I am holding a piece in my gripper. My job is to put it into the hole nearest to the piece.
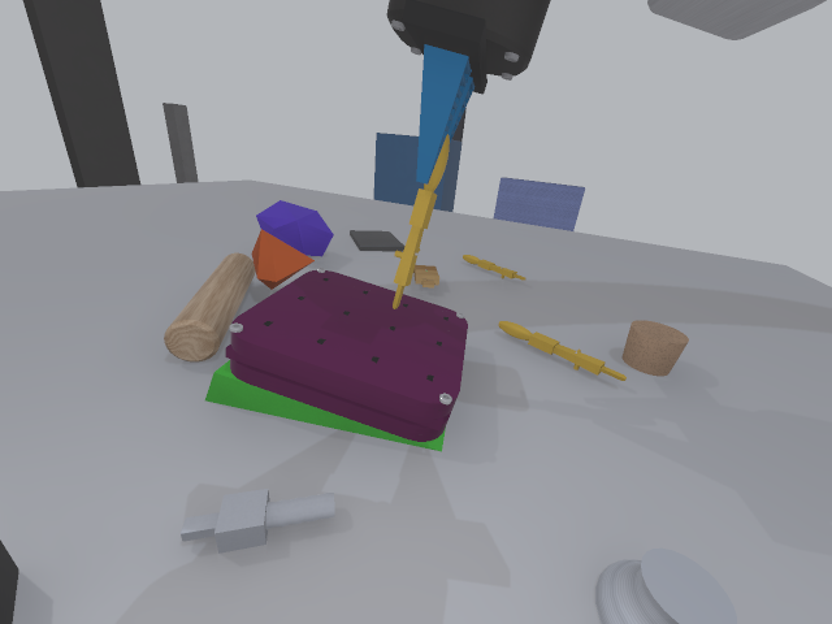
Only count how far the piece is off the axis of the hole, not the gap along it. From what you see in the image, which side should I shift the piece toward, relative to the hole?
The right
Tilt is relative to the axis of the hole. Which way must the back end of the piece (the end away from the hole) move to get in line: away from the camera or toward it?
Toward it
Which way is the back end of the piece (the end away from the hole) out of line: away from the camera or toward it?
Away from the camera
